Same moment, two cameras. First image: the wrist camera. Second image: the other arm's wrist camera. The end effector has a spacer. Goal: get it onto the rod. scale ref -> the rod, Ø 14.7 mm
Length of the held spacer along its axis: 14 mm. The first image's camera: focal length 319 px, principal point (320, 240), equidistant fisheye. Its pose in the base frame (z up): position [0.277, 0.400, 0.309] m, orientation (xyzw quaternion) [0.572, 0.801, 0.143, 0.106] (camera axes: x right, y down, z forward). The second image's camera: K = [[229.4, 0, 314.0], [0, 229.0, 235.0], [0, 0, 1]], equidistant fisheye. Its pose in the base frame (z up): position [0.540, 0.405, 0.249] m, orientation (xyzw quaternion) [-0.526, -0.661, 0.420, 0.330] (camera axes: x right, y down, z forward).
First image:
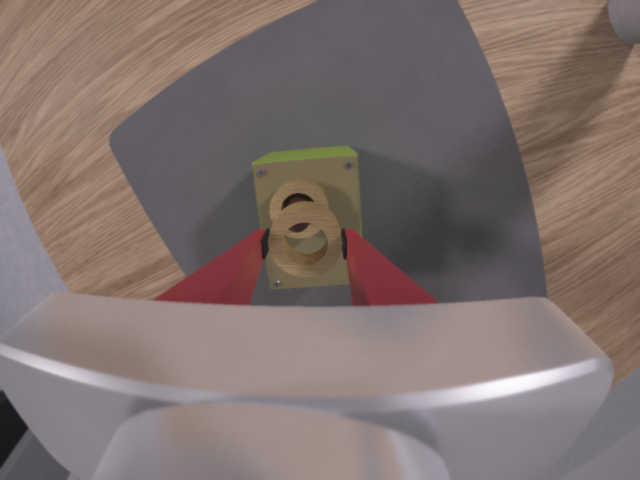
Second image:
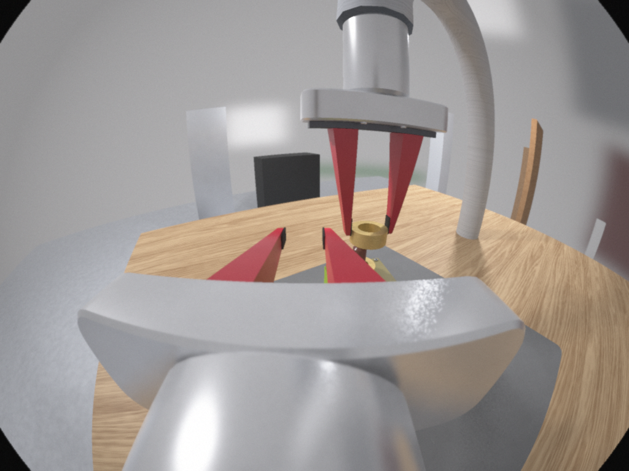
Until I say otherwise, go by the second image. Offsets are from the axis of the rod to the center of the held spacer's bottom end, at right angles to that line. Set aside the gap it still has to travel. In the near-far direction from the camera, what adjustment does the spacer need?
Move it farther from the camera.
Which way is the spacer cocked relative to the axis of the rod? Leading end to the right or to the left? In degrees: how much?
0°
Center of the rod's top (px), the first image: (296, 221)
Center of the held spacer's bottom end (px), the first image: (306, 234)
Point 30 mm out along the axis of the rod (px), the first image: (291, 240)
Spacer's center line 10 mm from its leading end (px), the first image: (305, 241)
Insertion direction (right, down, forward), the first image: [0.01, -0.35, 0.94]
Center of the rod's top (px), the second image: (360, 246)
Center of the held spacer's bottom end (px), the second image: (367, 240)
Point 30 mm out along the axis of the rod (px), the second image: (362, 218)
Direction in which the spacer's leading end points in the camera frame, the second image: [0.00, 0.90, 0.43]
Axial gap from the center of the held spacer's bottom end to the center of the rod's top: 8.1 mm
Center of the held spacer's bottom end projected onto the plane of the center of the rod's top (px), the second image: (367, 248)
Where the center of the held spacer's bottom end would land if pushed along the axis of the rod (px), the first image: (306, 229)
